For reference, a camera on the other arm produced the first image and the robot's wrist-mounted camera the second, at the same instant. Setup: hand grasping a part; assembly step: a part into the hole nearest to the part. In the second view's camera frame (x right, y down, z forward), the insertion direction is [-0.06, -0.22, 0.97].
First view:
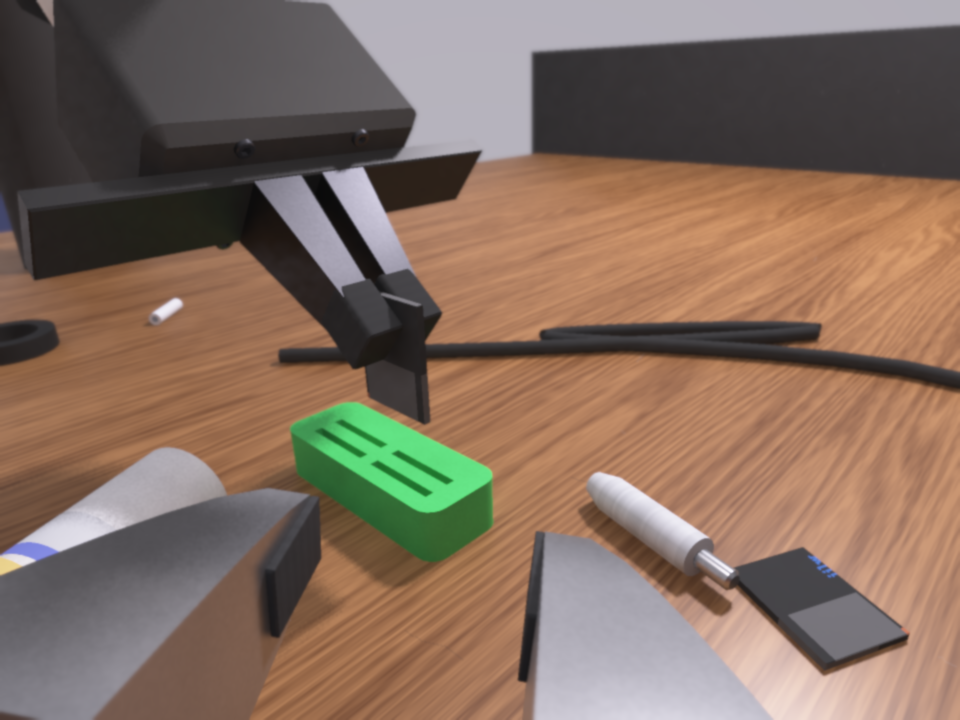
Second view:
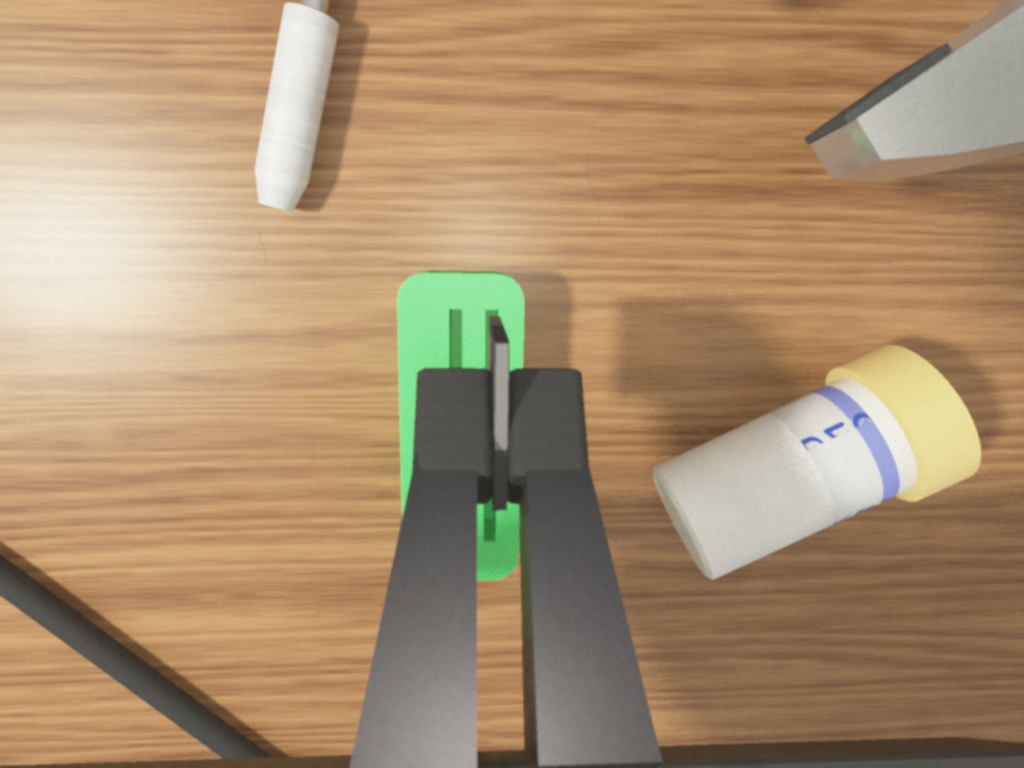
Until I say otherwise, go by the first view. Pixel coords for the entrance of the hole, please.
(400, 477)
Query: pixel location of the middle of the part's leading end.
(398, 409)
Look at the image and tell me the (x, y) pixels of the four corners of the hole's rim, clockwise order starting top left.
(369, 464), (377, 460), (433, 492), (425, 497)
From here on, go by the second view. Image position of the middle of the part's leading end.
(493, 380)
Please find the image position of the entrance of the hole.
(491, 365)
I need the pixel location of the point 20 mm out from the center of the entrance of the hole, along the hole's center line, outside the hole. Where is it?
(493, 385)
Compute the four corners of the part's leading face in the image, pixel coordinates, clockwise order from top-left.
(488, 315), (500, 315), (498, 441), (487, 441)
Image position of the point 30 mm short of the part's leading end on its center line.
(500, 425)
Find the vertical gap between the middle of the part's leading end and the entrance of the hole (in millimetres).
22 mm
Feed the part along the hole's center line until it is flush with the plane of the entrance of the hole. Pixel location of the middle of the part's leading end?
(491, 359)
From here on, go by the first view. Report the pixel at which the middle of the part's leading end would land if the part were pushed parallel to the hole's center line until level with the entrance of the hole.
(404, 479)
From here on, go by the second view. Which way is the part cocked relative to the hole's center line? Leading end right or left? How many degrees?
0°
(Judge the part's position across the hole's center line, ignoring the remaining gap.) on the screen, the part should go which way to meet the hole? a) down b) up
a
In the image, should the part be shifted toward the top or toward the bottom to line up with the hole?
Toward the bottom
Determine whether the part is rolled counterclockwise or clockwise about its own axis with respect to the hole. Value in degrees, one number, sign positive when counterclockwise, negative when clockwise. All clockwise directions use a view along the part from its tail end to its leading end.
0
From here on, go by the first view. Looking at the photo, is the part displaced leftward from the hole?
No
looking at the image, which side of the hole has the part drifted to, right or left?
right
